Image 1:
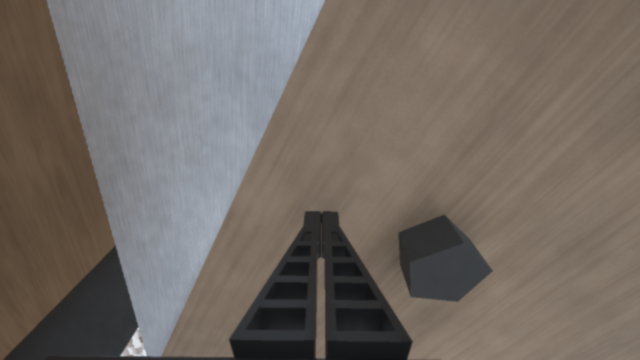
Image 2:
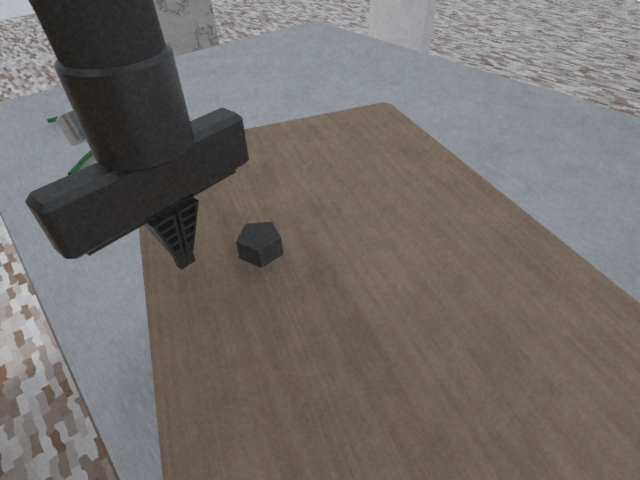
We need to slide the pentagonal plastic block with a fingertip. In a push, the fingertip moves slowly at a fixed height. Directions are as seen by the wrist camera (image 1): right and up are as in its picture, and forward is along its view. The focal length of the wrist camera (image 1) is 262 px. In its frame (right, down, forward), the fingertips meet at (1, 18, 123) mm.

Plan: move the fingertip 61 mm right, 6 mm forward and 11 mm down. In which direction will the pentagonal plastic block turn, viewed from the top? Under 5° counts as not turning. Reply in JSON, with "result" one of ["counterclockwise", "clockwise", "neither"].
{"result": "clockwise"}

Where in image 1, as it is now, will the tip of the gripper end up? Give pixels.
(445, 240)

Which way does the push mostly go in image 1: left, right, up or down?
right

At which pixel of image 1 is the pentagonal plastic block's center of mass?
(438, 259)

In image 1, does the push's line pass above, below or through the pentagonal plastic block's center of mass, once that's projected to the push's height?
Above it

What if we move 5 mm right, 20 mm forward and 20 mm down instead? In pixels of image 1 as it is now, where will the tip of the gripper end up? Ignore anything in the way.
(331, 249)

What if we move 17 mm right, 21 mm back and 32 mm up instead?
(366, 144)
